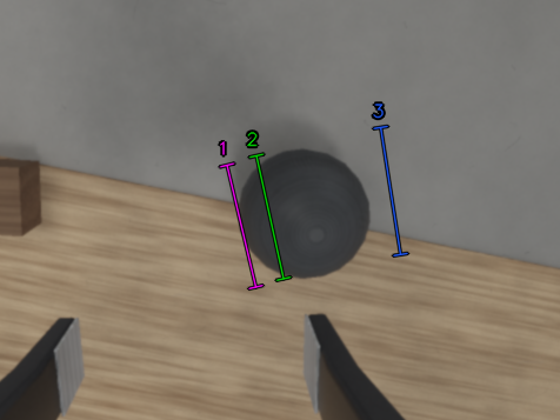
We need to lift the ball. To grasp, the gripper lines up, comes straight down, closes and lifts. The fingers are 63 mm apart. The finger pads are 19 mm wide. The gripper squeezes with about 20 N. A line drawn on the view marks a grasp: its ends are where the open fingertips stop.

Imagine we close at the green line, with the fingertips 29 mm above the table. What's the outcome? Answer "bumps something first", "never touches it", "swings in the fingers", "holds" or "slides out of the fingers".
holds
